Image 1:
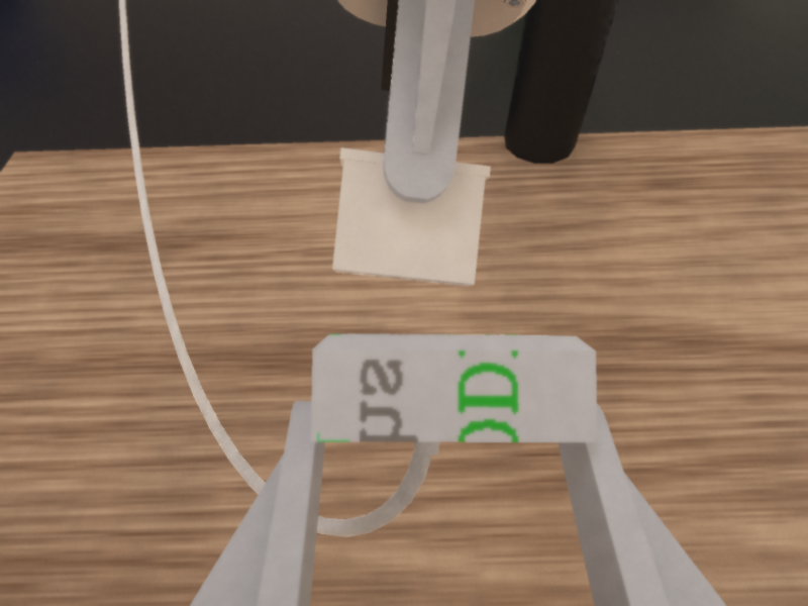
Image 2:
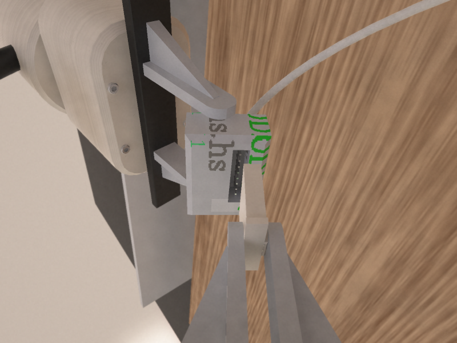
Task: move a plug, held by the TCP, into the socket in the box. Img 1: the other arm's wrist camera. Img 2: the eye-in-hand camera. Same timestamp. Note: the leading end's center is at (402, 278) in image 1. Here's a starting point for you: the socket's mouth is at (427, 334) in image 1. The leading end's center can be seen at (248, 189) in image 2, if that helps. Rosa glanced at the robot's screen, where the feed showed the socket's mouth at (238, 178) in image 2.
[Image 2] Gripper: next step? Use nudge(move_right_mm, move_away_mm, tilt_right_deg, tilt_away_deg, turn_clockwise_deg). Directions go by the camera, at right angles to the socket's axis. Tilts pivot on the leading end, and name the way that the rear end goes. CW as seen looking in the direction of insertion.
nudge(-3.4, 4.1, 4, -5, 2)
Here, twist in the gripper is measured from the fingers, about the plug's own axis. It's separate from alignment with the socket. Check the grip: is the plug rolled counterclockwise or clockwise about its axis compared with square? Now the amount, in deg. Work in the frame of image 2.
0 degrees
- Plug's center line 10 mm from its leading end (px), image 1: (408, 227)
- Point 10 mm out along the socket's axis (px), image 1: (427, 281)
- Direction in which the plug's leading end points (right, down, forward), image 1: [-0.10, 0.99, -0.01]
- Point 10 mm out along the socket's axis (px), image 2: (240, 197)
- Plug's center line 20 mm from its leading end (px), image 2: (252, 240)
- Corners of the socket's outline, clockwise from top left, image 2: (232, 149), (250, 150), (242, 202), (227, 202)
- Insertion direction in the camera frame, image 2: [-0.06, -0.68, 0.74]
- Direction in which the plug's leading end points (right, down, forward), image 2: [0.00, -0.74, 0.67]
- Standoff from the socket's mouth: 10.7 mm
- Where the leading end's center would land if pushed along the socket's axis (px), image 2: (246, 169)
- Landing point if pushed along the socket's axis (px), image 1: (402, 334)
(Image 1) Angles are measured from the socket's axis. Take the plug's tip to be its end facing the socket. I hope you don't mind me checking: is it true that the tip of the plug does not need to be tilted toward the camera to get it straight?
No
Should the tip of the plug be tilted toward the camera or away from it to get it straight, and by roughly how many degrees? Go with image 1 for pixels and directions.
Toward the camera, 2°
